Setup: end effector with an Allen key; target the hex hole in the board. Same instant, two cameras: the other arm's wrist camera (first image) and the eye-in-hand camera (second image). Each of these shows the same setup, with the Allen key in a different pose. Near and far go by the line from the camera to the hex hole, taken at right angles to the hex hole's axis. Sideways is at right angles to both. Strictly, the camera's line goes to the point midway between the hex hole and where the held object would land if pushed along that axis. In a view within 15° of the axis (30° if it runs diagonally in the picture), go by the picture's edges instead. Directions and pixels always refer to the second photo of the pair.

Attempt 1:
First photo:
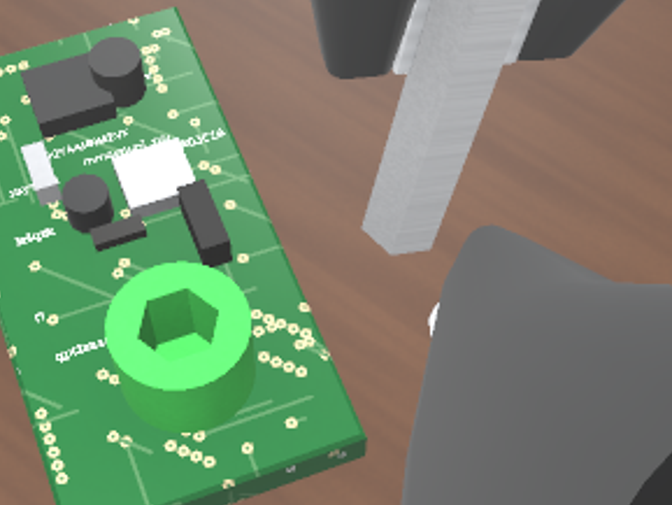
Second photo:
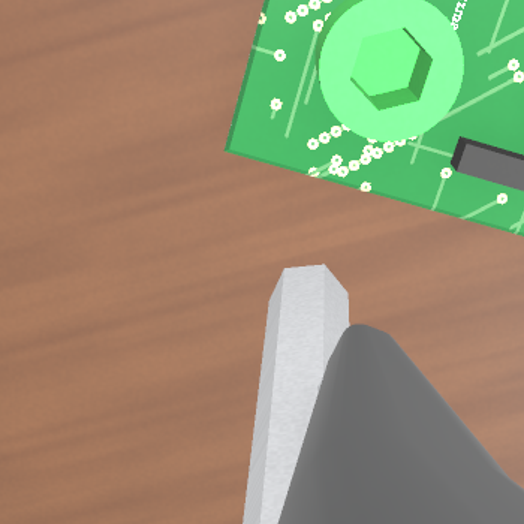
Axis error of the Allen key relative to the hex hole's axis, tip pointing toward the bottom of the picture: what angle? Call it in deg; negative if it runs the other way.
-8
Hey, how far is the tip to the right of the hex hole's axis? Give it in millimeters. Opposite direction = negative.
-10.0
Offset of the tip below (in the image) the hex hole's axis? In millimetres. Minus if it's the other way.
24.2
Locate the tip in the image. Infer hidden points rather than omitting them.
[308, 294]
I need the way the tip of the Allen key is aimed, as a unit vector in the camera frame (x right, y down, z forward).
[0.02, -0.48, 0.87]

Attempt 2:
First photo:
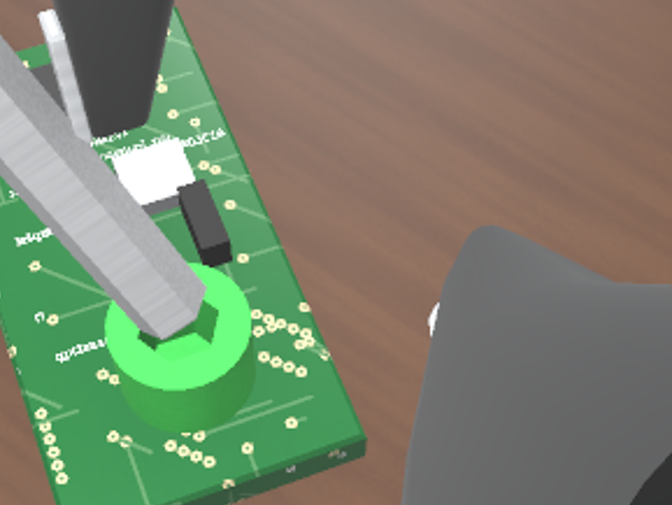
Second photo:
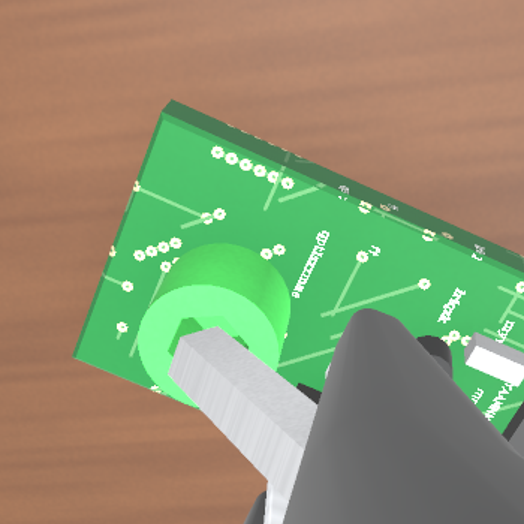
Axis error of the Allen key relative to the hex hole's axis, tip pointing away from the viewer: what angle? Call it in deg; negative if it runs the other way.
22
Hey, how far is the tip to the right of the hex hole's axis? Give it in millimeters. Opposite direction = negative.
0.0
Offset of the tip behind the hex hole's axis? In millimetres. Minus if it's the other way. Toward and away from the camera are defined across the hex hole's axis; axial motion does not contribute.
0.0
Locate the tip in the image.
[203, 361]
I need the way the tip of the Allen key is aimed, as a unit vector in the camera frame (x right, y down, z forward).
[-0.43, -0.26, 0.86]

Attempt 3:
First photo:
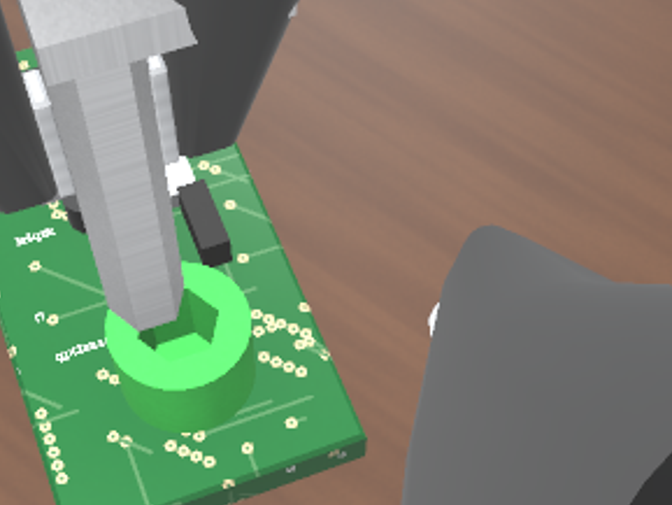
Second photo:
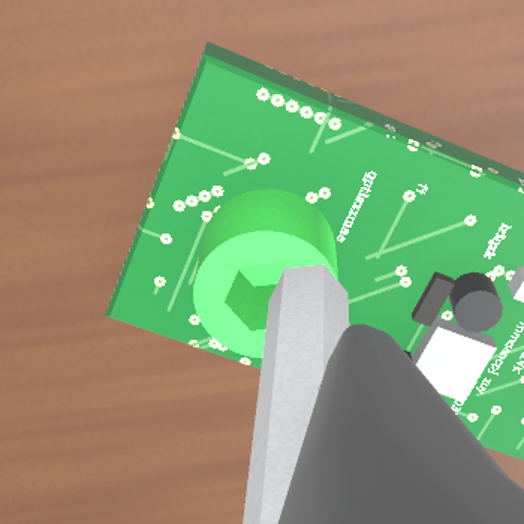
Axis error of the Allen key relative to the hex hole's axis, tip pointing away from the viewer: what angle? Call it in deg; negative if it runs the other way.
1
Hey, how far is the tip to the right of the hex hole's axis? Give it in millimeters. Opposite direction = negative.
4.9
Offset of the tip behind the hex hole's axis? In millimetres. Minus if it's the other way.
-0.5
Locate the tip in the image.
[308, 294]
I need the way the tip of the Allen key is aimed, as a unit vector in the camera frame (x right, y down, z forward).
[0.02, -0.48, 0.87]

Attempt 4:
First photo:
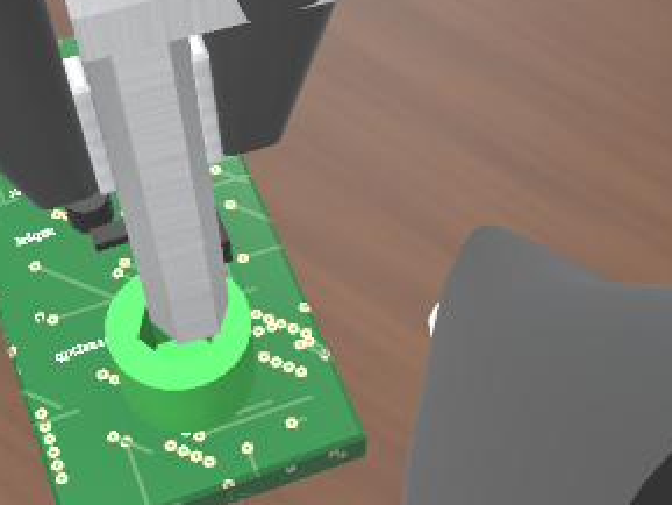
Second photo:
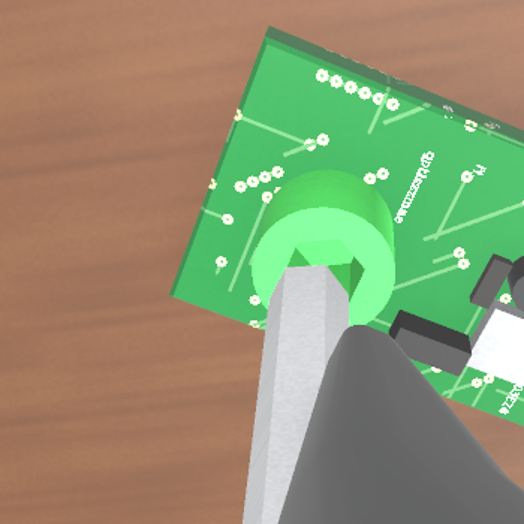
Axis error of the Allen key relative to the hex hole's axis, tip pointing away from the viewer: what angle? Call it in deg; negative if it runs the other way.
0
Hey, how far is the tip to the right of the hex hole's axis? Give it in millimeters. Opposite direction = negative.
-1.5
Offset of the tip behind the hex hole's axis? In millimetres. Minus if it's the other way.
1.2
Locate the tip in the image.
[308, 294]
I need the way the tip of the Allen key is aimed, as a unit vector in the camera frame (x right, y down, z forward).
[0.02, -0.48, 0.87]

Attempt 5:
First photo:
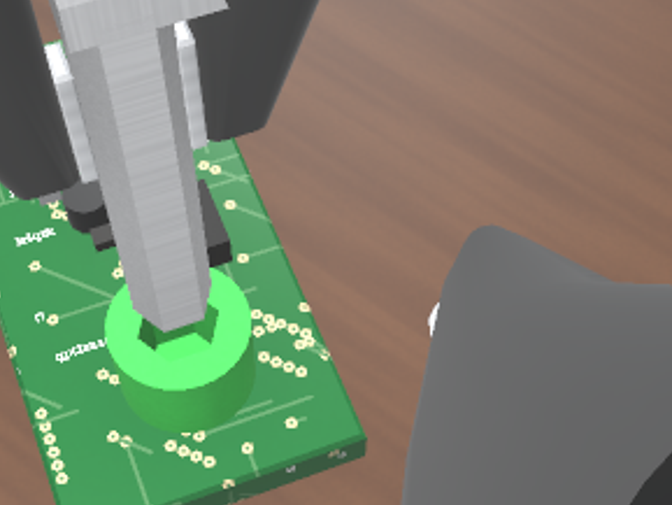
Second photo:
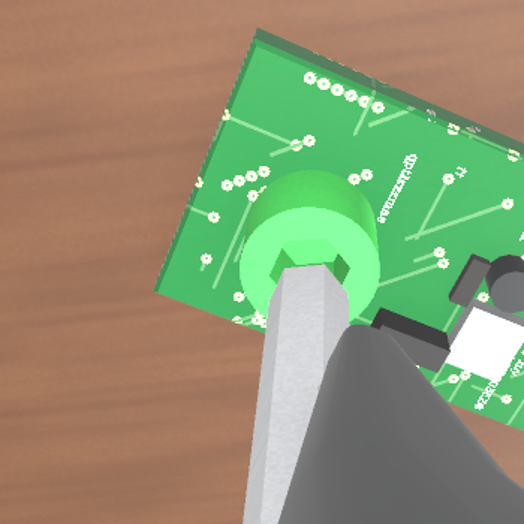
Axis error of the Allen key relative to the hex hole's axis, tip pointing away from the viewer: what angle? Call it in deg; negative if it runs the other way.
0
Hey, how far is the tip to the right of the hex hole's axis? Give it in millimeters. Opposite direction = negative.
0.0
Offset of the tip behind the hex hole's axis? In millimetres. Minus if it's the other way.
0.0
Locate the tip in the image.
[308, 294]
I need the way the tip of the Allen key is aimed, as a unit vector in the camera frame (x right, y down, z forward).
[0.02, -0.48, 0.87]

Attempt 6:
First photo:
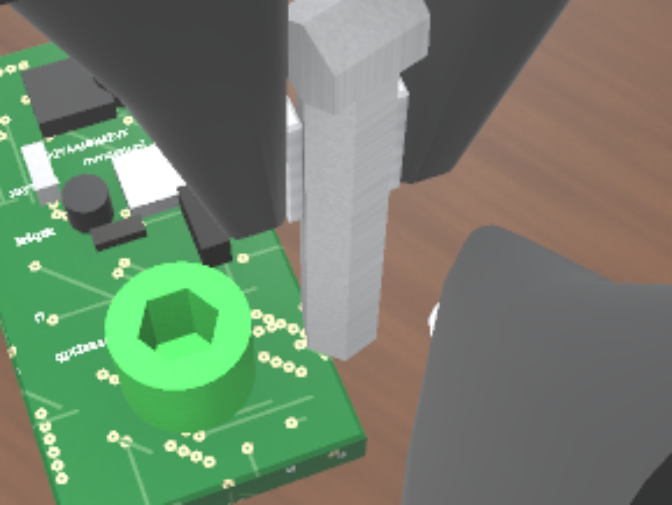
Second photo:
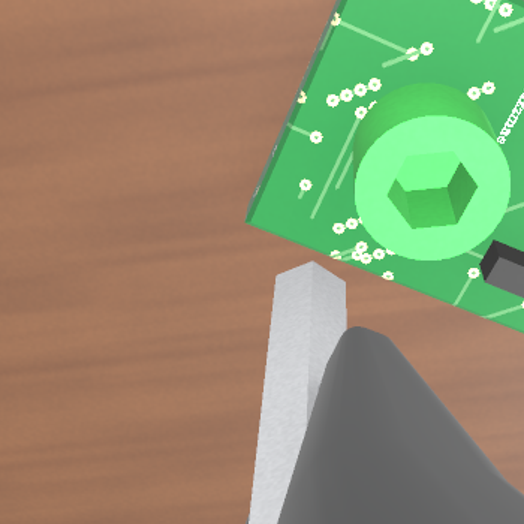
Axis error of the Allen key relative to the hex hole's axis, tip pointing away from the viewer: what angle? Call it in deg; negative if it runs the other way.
0
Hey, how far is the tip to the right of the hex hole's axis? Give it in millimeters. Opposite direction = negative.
-14.6
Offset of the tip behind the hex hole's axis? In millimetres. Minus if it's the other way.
11.5
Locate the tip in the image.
[308, 294]
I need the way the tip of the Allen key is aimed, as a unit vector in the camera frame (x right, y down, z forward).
[0.02, -0.48, 0.87]
